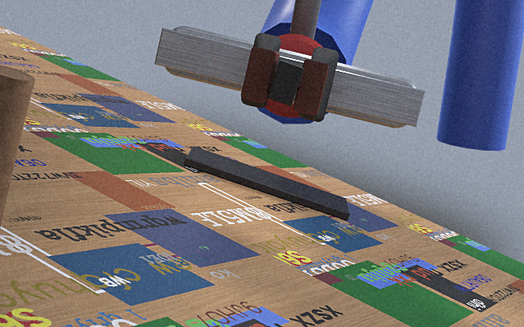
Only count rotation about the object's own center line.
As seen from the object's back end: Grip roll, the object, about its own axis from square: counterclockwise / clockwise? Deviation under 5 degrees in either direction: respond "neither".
counterclockwise
